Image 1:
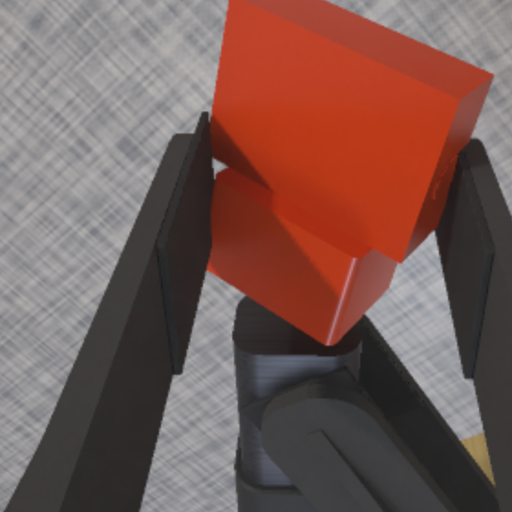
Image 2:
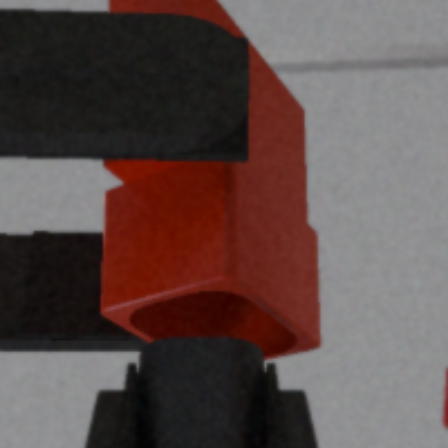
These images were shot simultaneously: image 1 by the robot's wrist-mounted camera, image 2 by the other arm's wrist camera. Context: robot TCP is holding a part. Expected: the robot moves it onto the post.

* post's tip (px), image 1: (297,321)
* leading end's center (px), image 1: (296,275)
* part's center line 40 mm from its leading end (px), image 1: (348,77)
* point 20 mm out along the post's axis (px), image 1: (297,235)
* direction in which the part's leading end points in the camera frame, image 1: [-0.22, 0.82, 0.53]
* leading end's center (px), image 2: (215,331)
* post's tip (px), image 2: (201,384)
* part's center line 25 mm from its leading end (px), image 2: (215,181)
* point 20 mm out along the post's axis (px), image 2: (201,272)
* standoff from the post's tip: 9.3 mm
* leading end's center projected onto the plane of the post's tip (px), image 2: (216,385)
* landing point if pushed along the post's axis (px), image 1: (297,313)

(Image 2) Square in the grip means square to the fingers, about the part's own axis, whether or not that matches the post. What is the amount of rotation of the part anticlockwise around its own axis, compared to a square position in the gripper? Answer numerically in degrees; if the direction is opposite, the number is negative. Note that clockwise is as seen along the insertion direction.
-32

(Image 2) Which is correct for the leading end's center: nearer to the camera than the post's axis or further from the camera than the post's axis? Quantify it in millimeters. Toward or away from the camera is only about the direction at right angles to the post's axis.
further, 0.2 mm

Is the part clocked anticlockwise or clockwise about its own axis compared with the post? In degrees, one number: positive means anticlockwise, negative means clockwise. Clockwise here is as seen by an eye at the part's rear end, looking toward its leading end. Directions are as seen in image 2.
-32

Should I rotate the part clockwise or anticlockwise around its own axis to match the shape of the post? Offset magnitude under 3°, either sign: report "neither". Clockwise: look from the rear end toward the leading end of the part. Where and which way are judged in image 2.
anticlockwise

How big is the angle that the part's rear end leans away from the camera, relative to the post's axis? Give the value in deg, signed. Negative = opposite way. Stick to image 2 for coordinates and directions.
-12

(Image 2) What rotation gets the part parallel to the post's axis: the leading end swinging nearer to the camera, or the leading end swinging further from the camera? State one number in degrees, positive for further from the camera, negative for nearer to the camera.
-12
